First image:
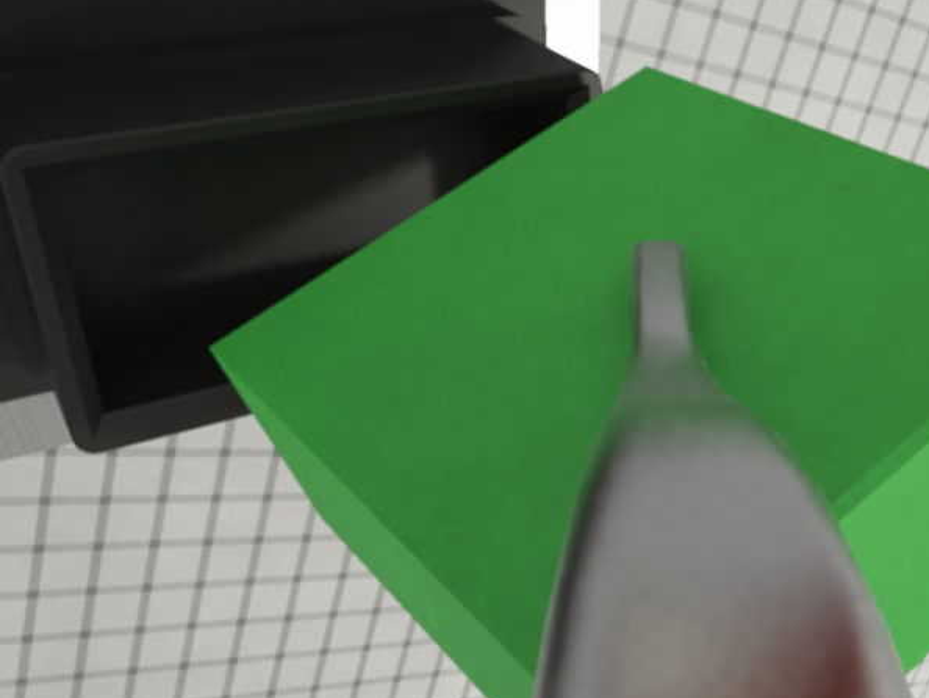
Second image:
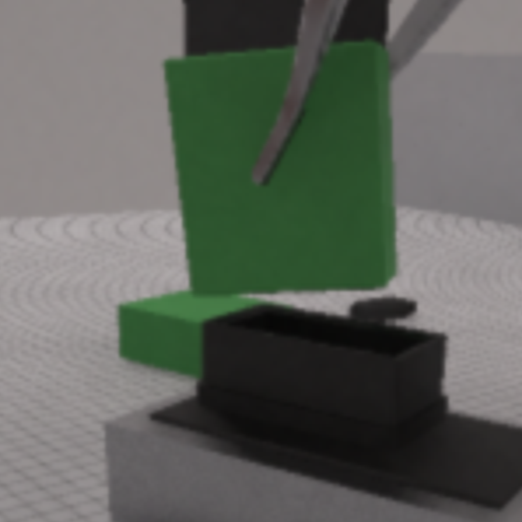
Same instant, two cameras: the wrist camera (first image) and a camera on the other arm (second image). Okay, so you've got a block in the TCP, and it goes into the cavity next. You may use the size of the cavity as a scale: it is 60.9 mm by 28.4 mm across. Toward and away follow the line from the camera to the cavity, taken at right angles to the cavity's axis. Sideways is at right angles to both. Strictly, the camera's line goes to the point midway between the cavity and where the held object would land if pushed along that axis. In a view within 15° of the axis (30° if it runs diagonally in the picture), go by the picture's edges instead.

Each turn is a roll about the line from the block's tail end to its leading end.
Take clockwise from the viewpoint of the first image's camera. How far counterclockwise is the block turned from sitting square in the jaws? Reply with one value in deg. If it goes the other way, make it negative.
18
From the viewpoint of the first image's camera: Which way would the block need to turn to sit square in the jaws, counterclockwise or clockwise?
clockwise
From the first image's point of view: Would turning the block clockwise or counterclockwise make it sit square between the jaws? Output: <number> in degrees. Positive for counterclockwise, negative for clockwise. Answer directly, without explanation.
-18
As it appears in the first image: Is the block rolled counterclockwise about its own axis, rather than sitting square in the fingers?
yes
